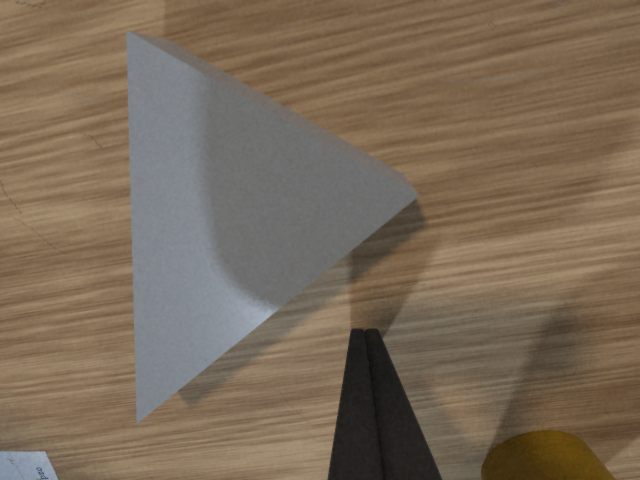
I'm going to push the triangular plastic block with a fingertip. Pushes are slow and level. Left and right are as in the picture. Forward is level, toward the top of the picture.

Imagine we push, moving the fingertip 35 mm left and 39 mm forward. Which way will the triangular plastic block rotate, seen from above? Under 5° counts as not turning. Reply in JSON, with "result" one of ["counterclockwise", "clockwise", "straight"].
{"result": "straight"}

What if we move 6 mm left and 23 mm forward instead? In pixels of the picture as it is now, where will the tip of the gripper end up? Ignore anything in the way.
(348, 287)
